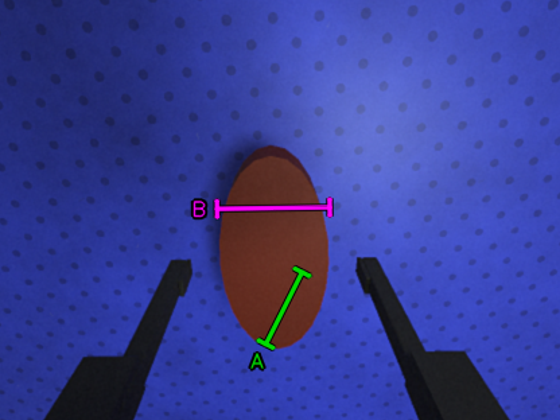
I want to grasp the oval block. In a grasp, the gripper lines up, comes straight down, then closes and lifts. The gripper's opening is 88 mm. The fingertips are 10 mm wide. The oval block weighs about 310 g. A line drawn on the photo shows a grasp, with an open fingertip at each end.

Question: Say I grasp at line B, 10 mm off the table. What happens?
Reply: It's held firmly, and lifts cleanly.
